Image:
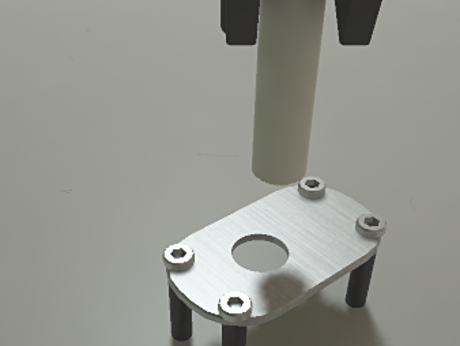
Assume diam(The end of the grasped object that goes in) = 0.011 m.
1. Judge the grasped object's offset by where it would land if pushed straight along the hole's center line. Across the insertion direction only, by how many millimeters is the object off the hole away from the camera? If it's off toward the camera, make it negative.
+5 mm
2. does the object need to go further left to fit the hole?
yes
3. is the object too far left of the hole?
no
